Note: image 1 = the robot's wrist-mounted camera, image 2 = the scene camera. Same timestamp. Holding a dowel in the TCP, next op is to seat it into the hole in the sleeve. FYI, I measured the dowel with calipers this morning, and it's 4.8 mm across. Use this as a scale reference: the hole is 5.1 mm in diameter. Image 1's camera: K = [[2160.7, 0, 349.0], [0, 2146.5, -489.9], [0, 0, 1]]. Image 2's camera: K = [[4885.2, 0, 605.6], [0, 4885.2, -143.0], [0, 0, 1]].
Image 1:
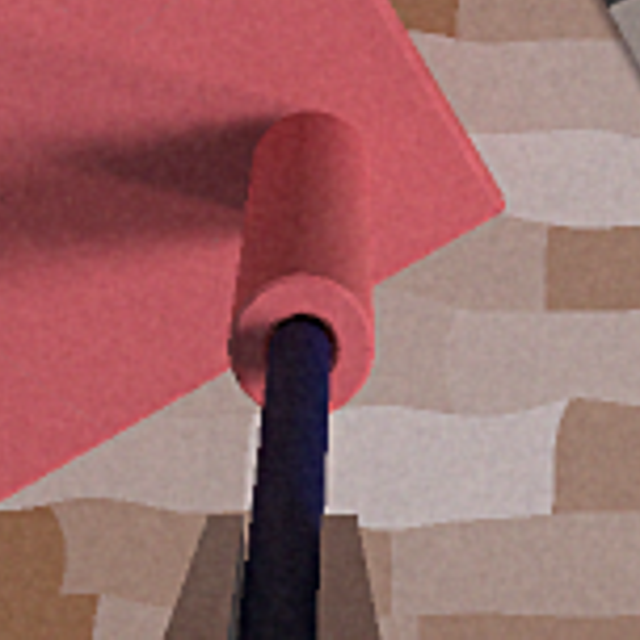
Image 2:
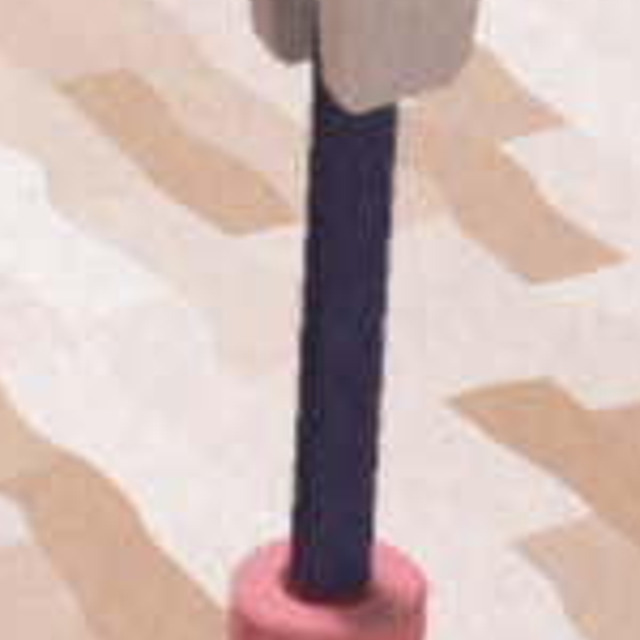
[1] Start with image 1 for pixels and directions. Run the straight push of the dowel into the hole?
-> Yes. It's lined up and straight, so slide it straight in.

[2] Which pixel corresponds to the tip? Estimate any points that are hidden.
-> x=300, y=350

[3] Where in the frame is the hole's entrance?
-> x=301, y=348

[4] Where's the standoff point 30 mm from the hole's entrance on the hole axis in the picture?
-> x=290, y=543

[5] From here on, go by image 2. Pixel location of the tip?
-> x=330, y=578

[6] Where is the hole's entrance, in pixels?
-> x=328, y=580

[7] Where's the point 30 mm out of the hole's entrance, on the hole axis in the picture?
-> x=350, y=108

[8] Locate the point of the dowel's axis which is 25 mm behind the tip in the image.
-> x=350, y=189

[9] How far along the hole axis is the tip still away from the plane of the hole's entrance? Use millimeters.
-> 0.2 mm

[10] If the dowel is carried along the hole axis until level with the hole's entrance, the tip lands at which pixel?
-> x=330, y=580

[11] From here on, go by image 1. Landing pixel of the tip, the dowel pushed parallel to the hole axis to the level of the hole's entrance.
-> x=300, y=349
